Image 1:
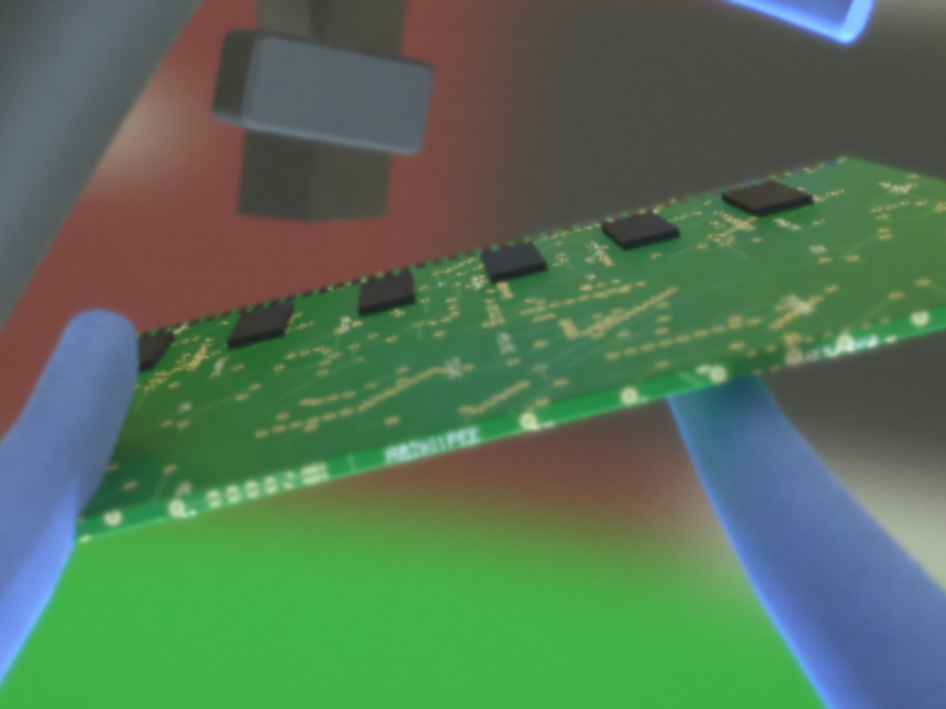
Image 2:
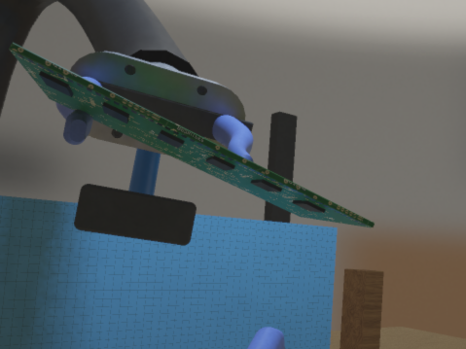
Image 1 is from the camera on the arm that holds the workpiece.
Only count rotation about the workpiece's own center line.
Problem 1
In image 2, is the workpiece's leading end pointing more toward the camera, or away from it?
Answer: toward
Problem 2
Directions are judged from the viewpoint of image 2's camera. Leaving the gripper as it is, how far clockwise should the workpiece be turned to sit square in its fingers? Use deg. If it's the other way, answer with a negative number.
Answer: -13
